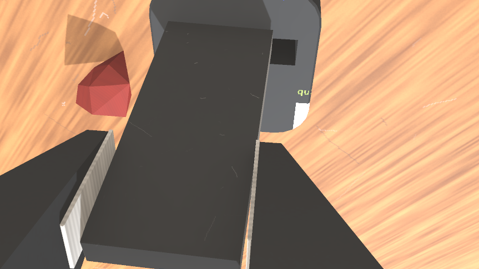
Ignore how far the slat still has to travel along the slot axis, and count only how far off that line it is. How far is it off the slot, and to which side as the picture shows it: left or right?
6 mm to the left
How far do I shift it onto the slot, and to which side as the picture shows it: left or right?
6 mm to the right
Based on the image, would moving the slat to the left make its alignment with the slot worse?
Yes
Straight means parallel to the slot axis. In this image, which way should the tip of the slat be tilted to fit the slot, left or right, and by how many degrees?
Left, 2 degrees
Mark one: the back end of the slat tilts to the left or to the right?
left
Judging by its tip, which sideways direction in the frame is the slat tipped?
Right
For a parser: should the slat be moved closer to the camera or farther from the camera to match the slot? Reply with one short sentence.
It should be moved farther from the camera.
